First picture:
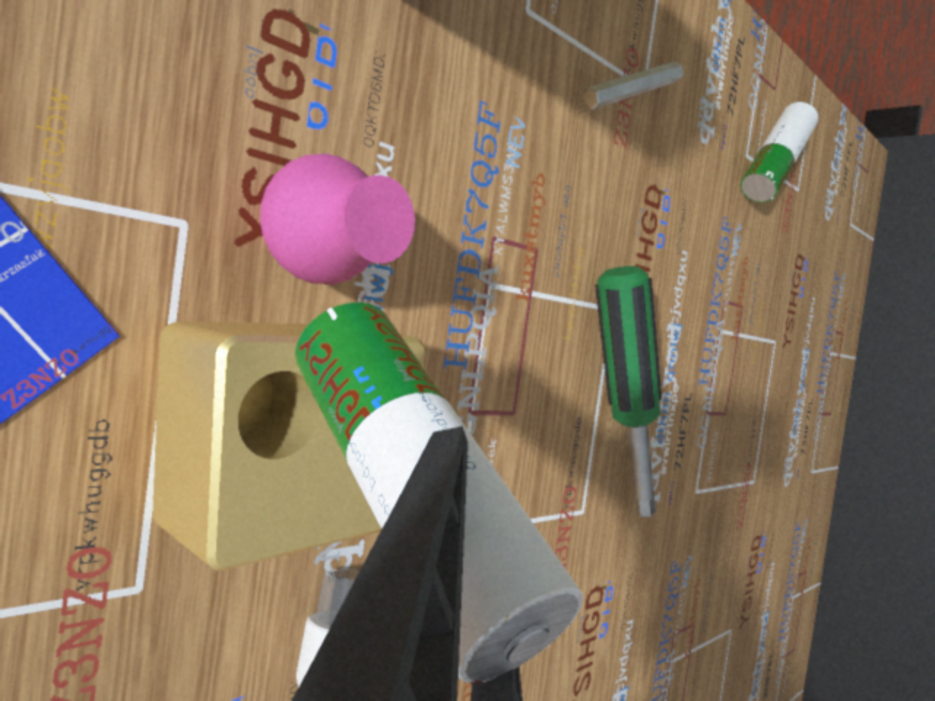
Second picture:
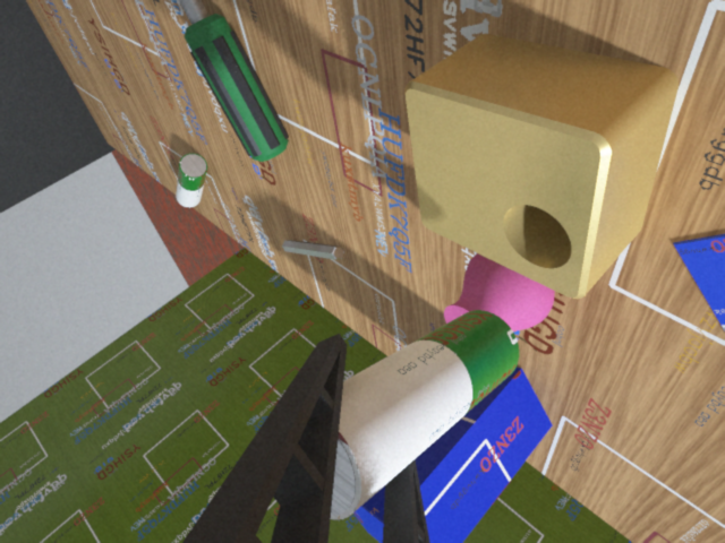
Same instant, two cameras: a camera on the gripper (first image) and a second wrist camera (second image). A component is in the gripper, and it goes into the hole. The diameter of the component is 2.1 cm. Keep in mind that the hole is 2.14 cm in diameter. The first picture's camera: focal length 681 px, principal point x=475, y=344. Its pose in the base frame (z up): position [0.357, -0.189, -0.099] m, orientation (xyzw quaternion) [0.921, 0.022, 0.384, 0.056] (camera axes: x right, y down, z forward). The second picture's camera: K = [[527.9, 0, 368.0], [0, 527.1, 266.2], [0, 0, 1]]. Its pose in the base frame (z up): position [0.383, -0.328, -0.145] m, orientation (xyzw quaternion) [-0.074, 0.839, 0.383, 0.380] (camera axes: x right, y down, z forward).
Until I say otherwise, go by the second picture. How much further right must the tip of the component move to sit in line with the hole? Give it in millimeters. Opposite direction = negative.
-10.3
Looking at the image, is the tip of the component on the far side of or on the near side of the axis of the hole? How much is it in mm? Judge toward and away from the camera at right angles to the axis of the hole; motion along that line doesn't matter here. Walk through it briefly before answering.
The second picture: tip at x=484, y=345, hole at x=535, y=237
The first picture: tip at x=344, y=342, hole at x=280, y=415
Let g be the gap along the axis, d the offset away from the second picture's camera, and s the offset to the right in the second picture
s ≈ 10.3 mm
In the second picture it looks 31.5 mm out along the axis: 0.77 g + 0.64 d - 0.03 s = 31.5
In the first picture it looks -18.4 mm across the axis (down is positive): -1.0 d - 0.05 s = -18.4
Solving: g = 26.4 mm, d = 17.9 mm
Answer: Far side, 17.9 mm
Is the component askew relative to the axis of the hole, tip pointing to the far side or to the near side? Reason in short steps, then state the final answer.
If it were straight, the component would be seen about 62° from end-on
It's seen about 32° from end-on
Its tail end leans 62 - 32 = 30° to the near side, so its tip points to the far side
Answer: Far side
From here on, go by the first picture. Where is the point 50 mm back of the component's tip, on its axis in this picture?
x=458, y=529
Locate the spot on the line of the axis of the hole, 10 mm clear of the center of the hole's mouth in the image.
x=302, y=423
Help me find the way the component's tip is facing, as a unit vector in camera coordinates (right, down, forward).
[-0.49, -0.61, 0.63]
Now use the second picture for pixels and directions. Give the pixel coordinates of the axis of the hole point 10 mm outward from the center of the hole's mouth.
x=515, y=258
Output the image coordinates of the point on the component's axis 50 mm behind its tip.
x=379, y=419
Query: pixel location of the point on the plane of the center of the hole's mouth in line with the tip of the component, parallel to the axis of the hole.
x=536, y=289
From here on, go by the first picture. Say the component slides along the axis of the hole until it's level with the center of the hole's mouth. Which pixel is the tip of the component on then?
x=279, y=329
